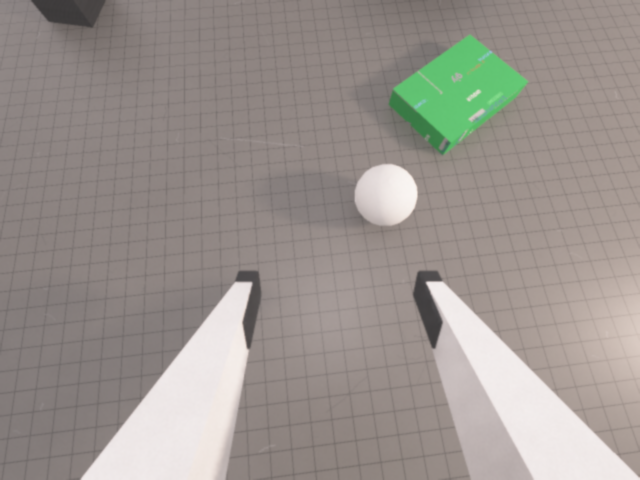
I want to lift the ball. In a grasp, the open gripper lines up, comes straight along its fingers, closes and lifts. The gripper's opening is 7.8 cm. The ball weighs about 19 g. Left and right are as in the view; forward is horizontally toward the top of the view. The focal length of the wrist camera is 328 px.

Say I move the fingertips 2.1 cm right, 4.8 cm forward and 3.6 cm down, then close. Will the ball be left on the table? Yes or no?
Yes

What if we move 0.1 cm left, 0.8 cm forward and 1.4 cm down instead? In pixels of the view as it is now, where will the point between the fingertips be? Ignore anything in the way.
[334, 274]
